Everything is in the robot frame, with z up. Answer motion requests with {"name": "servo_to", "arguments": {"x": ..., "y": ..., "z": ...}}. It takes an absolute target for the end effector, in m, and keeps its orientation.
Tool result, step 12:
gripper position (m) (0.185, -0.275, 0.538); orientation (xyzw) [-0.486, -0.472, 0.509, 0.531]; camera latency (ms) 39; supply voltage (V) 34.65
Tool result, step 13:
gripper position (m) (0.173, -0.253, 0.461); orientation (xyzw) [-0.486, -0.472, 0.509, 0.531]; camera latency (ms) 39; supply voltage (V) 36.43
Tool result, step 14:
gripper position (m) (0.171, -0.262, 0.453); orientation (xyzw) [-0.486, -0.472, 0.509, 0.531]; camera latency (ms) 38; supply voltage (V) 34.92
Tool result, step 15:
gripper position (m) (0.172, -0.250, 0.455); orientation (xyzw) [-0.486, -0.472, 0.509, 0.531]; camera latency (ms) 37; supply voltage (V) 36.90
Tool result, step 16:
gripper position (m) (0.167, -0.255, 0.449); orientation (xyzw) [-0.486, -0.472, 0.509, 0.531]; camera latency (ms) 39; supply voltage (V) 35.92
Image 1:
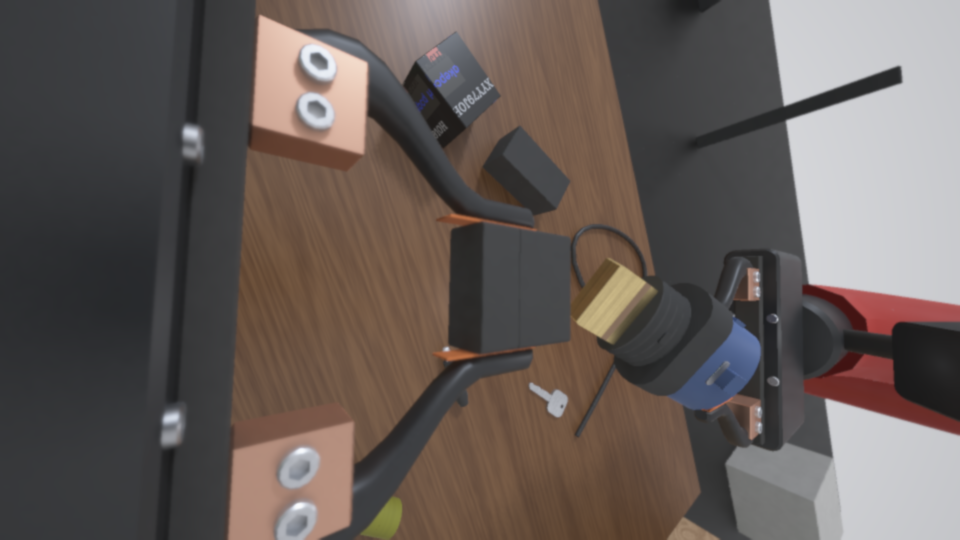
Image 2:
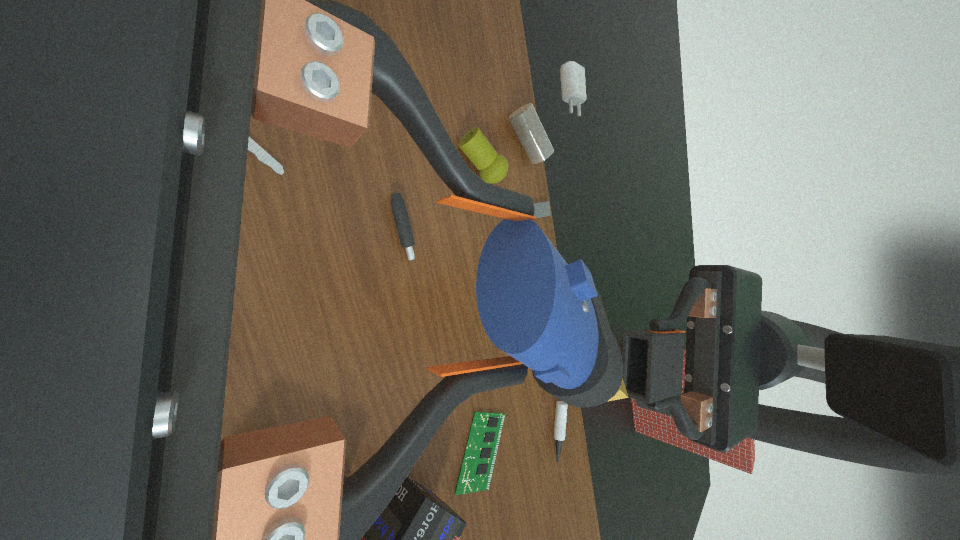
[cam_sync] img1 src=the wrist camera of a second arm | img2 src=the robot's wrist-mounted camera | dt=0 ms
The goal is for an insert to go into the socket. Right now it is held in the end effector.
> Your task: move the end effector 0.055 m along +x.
{"name": "servo_to", "arguments": {"x": 0.222, "y": -0.255, "z": 0.449}}
